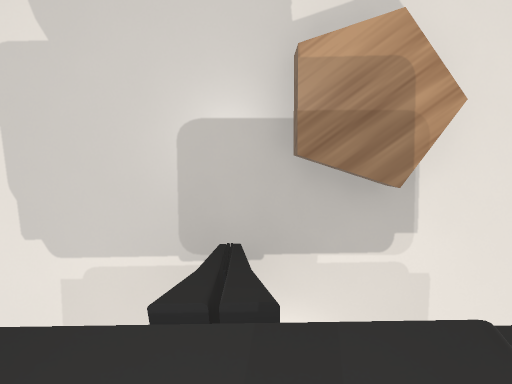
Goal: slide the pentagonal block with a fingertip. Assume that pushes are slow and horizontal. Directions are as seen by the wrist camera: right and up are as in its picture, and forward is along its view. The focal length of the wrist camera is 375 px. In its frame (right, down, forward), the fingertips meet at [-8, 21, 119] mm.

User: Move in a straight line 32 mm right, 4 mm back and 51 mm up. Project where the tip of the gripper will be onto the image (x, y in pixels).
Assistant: [334, 94]

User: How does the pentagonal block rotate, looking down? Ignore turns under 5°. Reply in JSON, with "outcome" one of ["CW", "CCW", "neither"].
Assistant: {"outcome": "CW"}

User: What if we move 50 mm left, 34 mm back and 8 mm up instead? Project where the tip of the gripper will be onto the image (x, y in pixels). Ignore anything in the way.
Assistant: [2, 247]

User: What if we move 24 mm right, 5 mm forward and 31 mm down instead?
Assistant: [303, 349]

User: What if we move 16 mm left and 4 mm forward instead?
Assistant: [182, 255]
